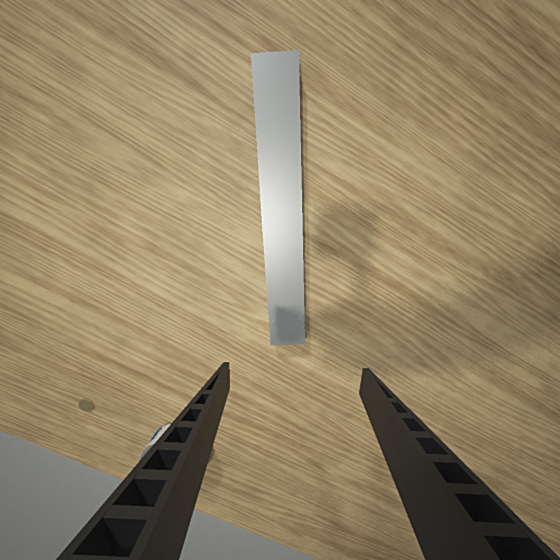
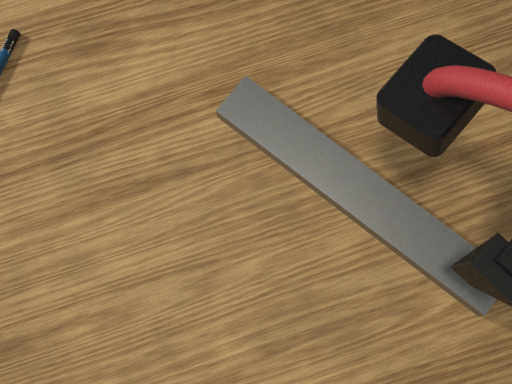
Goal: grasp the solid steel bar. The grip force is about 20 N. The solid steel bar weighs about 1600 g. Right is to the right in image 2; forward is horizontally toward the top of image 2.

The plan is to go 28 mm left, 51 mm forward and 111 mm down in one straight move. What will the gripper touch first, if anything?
Nothing
